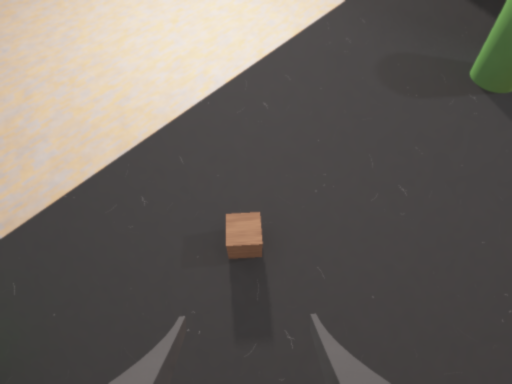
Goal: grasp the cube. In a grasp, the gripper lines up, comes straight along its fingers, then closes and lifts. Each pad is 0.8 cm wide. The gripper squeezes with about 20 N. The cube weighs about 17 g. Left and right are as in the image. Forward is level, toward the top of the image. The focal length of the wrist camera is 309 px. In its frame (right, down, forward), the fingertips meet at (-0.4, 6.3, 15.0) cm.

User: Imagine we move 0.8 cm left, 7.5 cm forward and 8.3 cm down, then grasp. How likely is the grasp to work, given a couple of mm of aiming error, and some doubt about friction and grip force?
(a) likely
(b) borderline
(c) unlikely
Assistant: b

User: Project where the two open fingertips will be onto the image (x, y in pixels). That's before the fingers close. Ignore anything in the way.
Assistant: (205, 244) and (277, 243)

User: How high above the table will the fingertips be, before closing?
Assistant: 2.9 cm

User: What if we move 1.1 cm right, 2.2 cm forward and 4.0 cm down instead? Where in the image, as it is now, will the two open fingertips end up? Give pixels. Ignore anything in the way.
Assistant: (219, 296) and (314, 295)

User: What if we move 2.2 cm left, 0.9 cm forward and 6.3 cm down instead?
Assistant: (173, 324) and (262, 323)

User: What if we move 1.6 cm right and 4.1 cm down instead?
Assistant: (226, 334) and (326, 332)

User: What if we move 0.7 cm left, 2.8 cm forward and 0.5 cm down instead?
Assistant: (180, 270) and (290, 268)

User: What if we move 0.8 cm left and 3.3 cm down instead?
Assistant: (183, 333) and (287, 330)

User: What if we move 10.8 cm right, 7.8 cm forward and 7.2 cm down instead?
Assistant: (346, 236) and (419, 234)

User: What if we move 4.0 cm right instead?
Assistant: (269, 323) and (392, 320)
